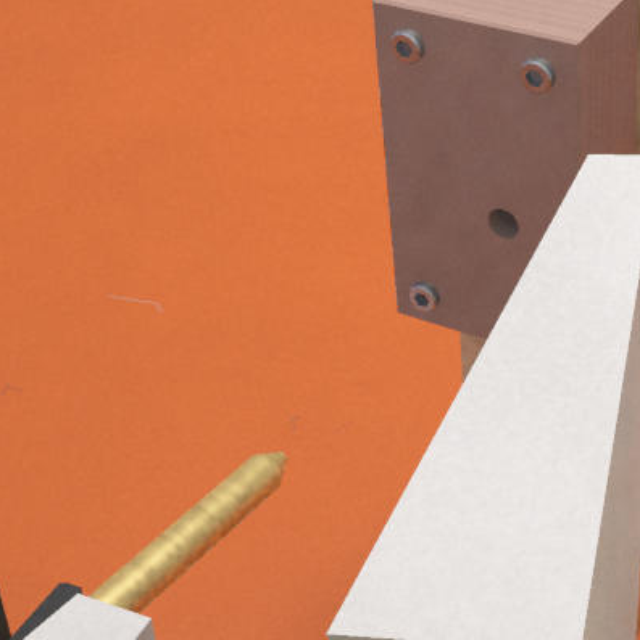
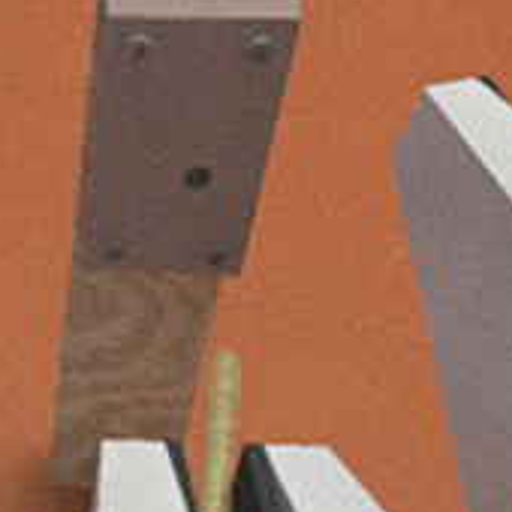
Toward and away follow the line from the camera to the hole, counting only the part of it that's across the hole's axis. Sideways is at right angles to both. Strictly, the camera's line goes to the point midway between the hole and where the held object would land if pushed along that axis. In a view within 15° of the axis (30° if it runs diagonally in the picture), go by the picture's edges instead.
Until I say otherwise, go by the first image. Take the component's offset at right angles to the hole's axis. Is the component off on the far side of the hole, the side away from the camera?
No
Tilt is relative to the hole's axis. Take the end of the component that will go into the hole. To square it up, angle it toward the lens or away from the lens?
Away from the lens
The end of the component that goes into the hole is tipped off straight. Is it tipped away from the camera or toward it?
toward
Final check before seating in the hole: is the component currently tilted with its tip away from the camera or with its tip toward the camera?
It is tilted with its tip 5° toward the camera.
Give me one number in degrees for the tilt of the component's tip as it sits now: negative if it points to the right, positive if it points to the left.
-7°
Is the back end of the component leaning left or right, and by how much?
Left, 7°
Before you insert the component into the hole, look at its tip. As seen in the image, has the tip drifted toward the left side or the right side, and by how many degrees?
The right side, 7 degrees
